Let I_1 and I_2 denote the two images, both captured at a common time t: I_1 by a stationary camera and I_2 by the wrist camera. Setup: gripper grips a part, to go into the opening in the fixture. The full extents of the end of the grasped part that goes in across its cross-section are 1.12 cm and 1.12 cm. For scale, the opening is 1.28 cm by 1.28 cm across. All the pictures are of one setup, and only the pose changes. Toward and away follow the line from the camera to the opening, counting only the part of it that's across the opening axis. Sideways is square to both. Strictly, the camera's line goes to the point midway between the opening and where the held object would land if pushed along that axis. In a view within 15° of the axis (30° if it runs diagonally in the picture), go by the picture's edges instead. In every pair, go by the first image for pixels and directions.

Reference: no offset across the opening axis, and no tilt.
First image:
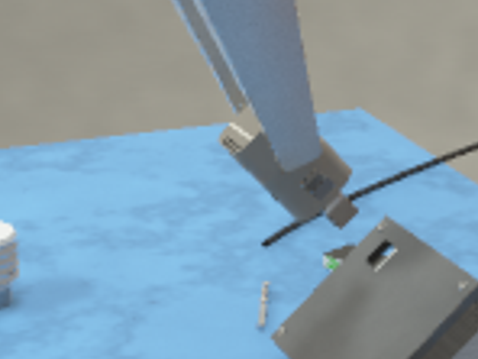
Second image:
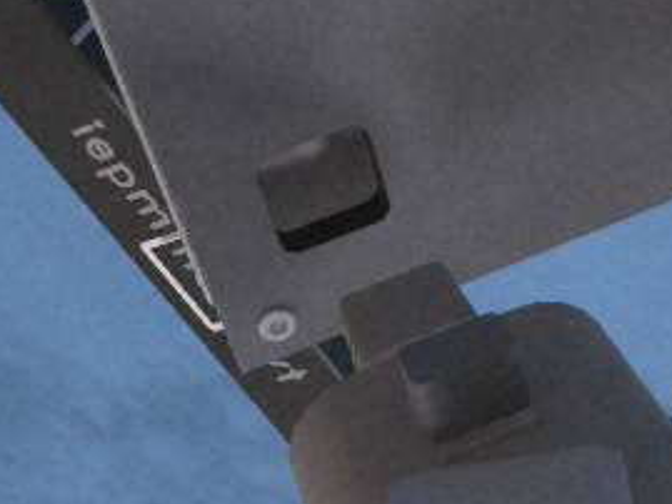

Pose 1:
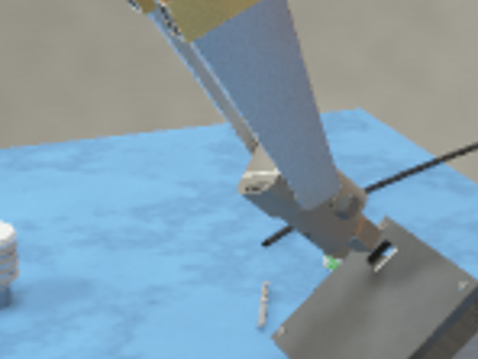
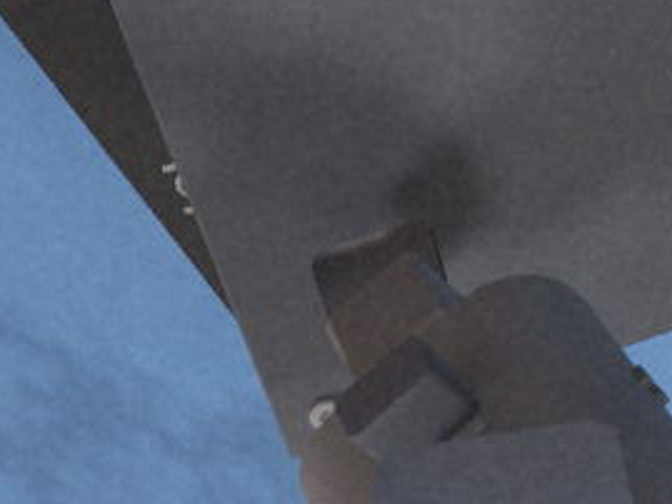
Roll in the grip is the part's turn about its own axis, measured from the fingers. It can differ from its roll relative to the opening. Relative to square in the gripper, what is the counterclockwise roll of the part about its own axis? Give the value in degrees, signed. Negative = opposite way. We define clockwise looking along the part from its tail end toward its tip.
24.8

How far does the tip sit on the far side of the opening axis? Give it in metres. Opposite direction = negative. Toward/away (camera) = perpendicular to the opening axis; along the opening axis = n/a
-0.005

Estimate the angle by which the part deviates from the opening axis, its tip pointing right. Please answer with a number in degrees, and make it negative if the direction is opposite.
6.3

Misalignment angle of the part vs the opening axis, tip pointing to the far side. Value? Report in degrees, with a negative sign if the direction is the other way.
0.8
